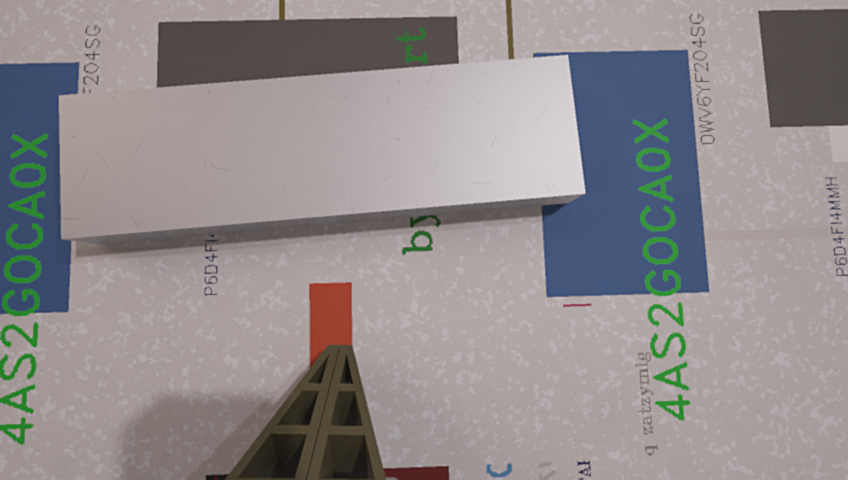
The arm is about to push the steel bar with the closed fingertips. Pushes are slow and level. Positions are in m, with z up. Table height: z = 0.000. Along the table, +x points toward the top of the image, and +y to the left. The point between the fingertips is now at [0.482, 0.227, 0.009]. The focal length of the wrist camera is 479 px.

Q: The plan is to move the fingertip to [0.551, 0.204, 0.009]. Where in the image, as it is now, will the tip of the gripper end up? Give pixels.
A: [422, 125]

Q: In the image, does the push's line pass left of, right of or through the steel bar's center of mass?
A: Right of it

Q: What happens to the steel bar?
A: It slides, and turns counterclockwise by about 20° (seen from above).
